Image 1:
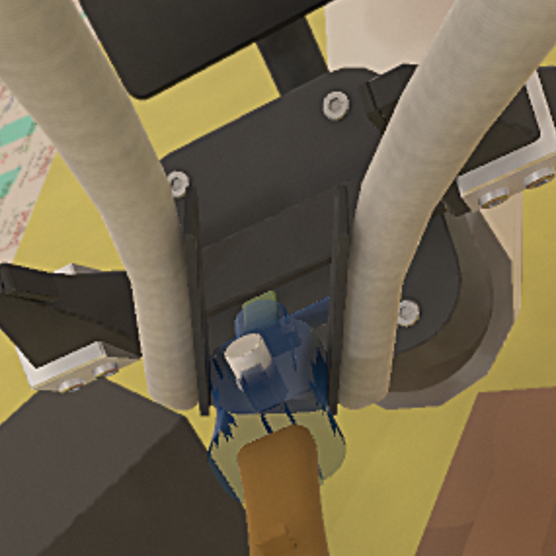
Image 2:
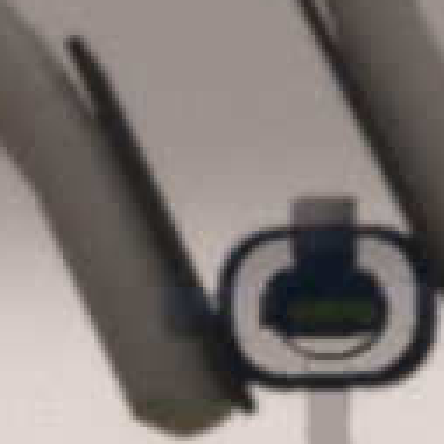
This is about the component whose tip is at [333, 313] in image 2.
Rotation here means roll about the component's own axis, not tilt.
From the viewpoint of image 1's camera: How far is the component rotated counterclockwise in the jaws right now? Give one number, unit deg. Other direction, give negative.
24.7

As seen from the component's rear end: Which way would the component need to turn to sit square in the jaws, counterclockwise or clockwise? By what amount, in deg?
clockwise, 24.7°

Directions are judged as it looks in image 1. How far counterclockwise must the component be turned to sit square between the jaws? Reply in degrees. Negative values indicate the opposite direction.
-24.7
